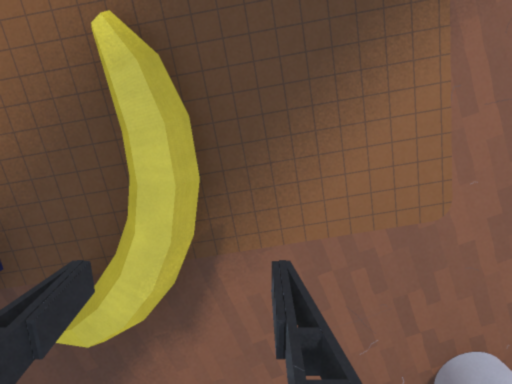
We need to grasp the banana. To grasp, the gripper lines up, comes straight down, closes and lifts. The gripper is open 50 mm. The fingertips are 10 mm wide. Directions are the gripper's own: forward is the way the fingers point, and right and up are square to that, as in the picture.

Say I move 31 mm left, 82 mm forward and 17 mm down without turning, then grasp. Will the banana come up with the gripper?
Yes.

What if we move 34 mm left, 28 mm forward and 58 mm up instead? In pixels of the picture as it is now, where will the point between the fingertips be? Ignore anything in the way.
(79, 63)

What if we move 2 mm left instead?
(176, 276)

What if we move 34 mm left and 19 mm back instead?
(17, 319)

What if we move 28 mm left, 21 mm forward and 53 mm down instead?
(129, 369)
